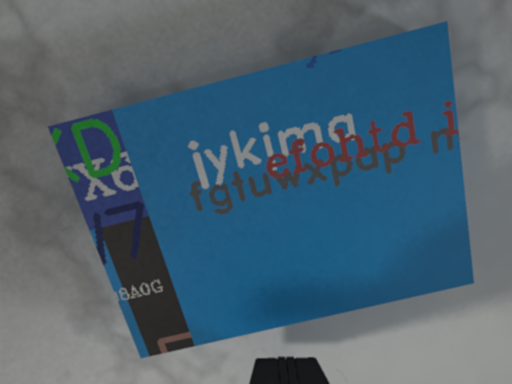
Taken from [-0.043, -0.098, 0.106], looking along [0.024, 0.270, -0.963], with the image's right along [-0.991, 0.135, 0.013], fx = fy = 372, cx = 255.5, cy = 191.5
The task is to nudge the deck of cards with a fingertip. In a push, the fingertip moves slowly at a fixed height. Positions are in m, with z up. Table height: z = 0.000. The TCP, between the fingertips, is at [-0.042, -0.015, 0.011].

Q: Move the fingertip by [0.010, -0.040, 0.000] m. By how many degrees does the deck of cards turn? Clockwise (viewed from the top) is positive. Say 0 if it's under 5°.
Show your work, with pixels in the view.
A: The push goes from [285, 367] to [232, 252].
In the view, it goes mostly up.
The center of mass is at [273, 199].
The push's line passes left of the center of mass.
Pushing up, left of the center of mass, turns it clockwise.
Answer: 19
